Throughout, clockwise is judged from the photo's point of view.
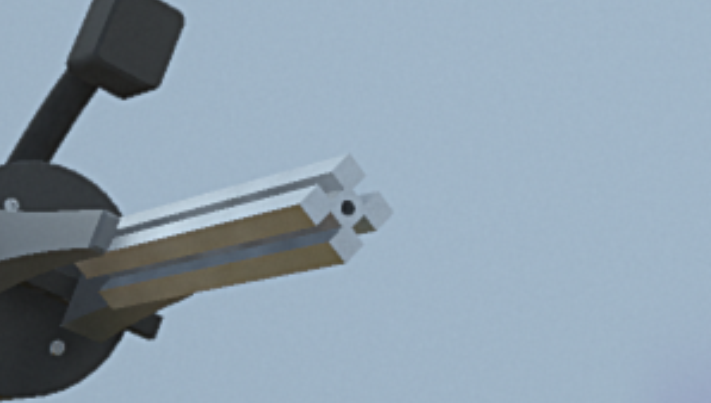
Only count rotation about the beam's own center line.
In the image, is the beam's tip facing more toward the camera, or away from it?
Toward
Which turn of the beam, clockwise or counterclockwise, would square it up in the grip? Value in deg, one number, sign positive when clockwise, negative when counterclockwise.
-26
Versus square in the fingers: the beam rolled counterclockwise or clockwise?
Clockwise
